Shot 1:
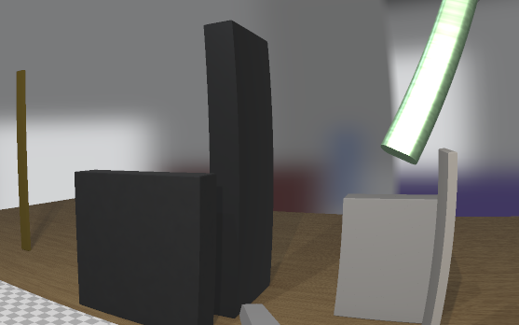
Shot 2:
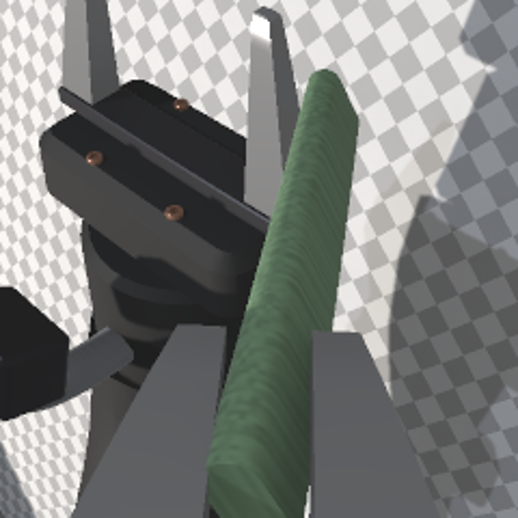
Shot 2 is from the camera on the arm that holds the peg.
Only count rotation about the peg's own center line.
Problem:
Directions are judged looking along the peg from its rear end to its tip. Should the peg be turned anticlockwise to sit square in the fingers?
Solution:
no
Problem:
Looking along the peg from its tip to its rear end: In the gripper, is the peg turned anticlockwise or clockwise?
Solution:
clockwise
